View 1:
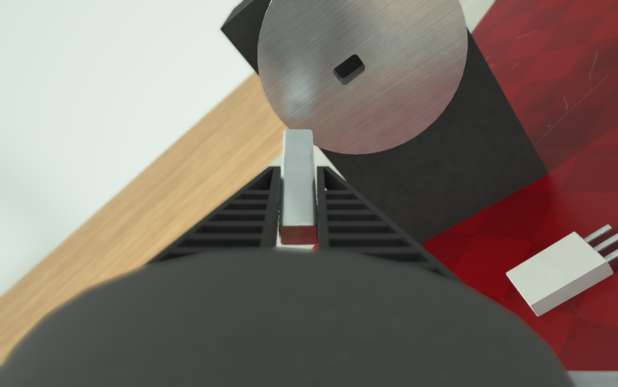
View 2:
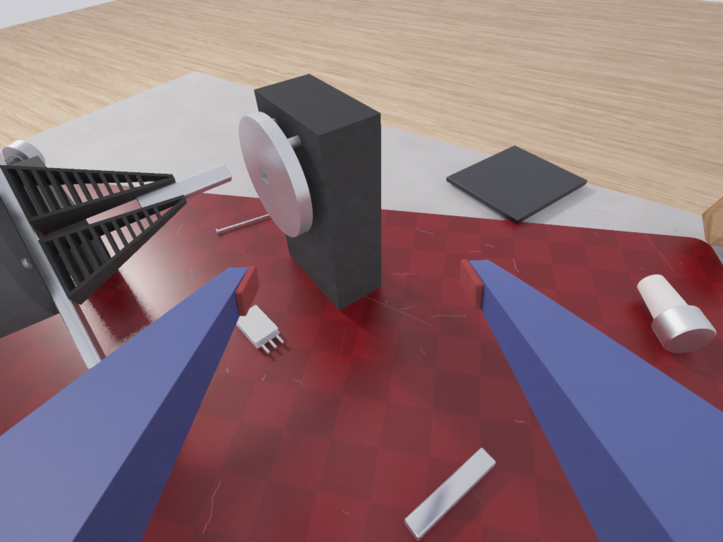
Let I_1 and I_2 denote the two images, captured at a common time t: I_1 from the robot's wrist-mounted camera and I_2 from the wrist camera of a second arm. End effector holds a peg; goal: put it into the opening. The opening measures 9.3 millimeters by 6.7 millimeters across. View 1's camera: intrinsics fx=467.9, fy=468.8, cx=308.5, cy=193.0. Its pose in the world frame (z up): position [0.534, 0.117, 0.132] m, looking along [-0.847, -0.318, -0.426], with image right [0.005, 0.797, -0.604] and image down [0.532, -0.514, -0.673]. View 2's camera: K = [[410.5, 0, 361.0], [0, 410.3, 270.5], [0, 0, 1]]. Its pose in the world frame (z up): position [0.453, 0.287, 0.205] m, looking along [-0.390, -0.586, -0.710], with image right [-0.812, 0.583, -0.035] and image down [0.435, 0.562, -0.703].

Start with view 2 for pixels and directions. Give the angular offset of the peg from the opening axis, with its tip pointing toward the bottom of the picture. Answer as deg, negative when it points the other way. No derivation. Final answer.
-1.4
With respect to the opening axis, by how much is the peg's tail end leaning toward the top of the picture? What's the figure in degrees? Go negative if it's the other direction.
-1.4
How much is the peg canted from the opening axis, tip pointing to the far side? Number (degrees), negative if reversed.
-1.0
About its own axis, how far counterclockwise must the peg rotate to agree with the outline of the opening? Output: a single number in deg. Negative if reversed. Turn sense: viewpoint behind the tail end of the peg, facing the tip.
37.2
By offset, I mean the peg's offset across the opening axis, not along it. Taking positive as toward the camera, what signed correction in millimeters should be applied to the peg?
+22.9 mm
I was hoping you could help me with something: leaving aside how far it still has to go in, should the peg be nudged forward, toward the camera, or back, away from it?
forward
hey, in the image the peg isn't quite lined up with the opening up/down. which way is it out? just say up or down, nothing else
up
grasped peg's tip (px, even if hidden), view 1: [298, 138]
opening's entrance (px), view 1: [349, 70]
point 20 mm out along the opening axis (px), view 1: [355, 92]
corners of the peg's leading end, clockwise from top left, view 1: [284, 130], [311, 129], [311, 145], [285, 146]
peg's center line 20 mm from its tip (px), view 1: [298, 170]
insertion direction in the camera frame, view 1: [0.00, -0.53, 0.85]
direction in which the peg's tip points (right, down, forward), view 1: [-0.02, -0.55, 0.83]
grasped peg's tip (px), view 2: [228, 172]
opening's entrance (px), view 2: [264, 176]
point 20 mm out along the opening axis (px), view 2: [229, 189]
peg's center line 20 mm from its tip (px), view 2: [194, 185]
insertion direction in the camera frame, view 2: [0.81, -0.43, 0.39]
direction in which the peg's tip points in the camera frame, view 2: [0.81, -0.45, 0.37]
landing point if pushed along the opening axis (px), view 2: [247, 165]
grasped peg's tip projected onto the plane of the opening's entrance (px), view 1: [298, 123]
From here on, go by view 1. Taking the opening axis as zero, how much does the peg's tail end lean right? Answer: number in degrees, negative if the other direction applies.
0.8
